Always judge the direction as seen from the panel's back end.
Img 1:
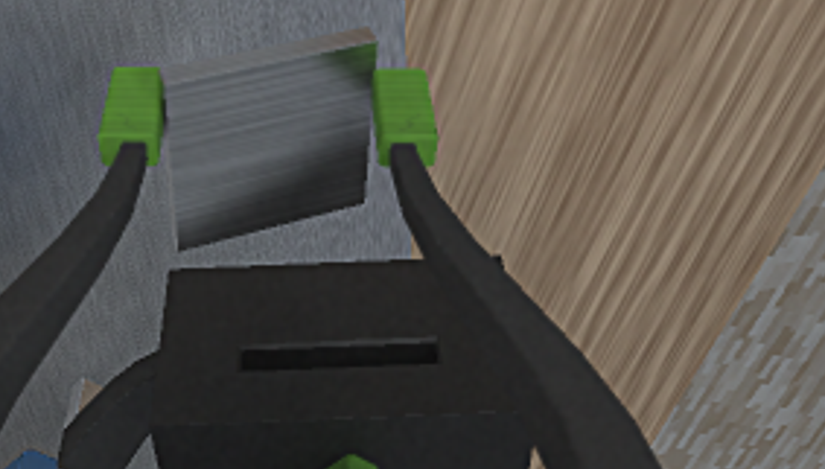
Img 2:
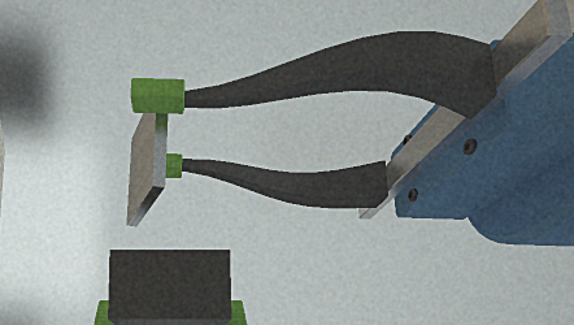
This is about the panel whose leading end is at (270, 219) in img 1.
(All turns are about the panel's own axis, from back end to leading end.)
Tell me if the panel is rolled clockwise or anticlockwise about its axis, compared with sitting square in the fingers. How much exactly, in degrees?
19° anticlockwise
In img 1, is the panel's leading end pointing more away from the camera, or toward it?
Away
